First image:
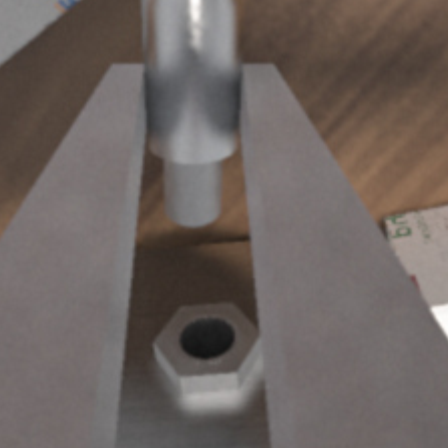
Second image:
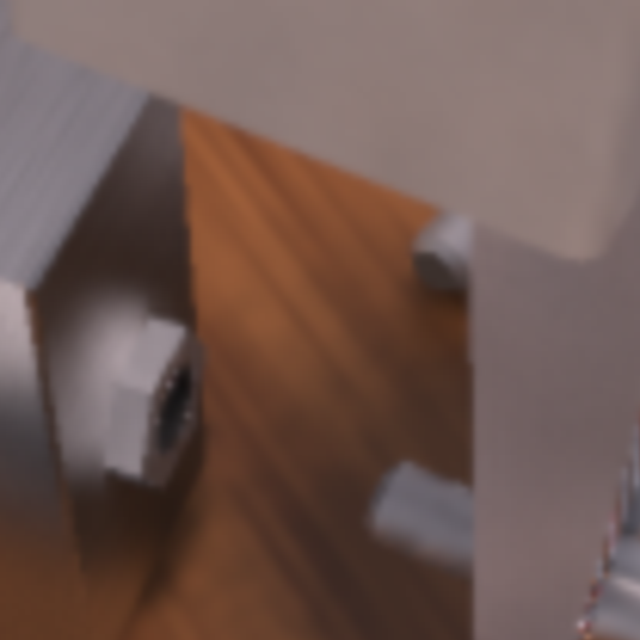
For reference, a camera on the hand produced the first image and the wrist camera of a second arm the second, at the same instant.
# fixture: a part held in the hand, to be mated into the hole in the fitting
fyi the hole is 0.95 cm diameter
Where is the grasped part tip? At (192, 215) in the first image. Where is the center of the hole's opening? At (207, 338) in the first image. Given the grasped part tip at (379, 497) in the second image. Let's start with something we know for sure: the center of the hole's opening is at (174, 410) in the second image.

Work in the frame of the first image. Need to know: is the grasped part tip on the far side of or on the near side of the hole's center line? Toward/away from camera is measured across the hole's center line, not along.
Far side

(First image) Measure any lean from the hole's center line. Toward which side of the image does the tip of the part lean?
Left

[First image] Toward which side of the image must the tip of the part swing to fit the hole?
Right
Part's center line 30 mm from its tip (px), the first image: (192, 41)
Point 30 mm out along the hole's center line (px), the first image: (186, 194)
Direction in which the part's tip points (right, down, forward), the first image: [0.00, 0.88, 0.48]
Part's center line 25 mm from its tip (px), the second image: (600, 590)
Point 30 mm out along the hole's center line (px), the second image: (449, 490)
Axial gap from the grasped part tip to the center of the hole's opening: 22.6 mm
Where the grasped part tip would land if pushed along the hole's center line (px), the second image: (176, 437)
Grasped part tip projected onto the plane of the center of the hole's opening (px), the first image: (207, 318)

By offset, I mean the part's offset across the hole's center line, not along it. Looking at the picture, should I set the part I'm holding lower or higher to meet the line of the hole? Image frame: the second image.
higher
